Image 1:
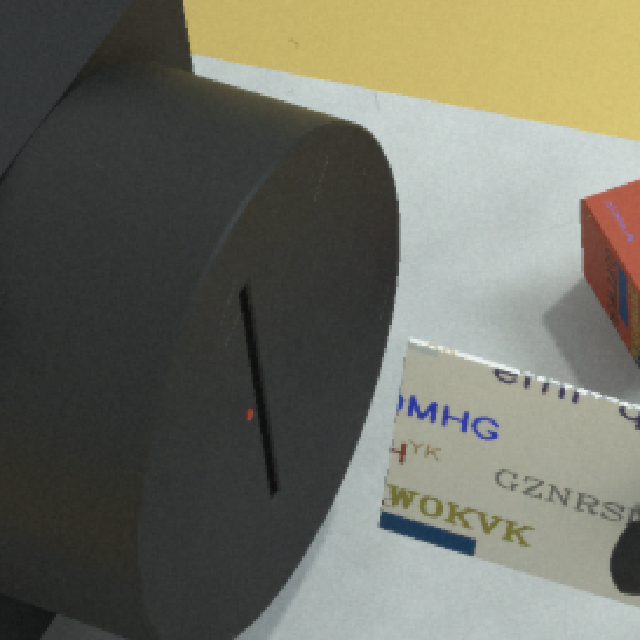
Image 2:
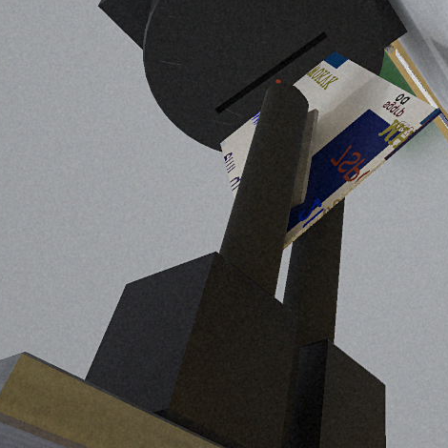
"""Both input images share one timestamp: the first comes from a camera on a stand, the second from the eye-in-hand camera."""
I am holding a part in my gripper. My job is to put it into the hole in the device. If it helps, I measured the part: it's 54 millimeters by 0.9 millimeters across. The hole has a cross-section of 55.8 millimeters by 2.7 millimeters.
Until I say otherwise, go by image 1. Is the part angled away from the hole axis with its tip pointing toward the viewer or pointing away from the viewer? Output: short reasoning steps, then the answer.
If it were straight, the part would be seen about 71° from end-on
It's seen about 84° from end-on
Its back end leans 84 - 71 = 13° away from the viewer, so its tip points toward the viewer
Answer: Toward
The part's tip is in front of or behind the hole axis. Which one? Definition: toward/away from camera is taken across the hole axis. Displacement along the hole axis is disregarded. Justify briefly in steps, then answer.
Image 1: tip at [392, 435], hole at [260, 395]
Image 2: tip at [279, 97], hole at [271, 73]
Let g be the gap along the axis, d the offset away from image 1's camera, and s the offset downward in image 1
s ≈ -0.8 mm
In image 1 it looks 23.4 mm out along the axis: 0.93 g + 0.37 d = 23.4
In image 2 it looks 9.3 mm out along the axis: 0.44 g - 0.75 d + 0.5 s = 9.3
Solving: g = 24.6 mm, d = 1.5 mm
Answer: Behind
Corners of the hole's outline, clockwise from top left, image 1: [248, 282], [279, 491], [272, 502], [240, 293]
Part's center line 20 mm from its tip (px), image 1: [505, 469]
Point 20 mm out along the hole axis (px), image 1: [364, 430]
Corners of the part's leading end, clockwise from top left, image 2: [223, 140], [331, 53], [332, 55], [224, 142]
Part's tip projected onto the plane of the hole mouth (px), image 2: [270, 70]
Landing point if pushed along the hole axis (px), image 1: [265, 392]
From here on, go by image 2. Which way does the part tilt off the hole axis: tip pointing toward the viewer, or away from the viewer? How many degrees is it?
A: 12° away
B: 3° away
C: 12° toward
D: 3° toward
A
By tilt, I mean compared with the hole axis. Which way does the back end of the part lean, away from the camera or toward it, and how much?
Toward the camera, 12 degrees.
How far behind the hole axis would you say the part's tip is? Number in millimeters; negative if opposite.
-1.6
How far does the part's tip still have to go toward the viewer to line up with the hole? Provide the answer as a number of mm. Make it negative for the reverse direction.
-1.6
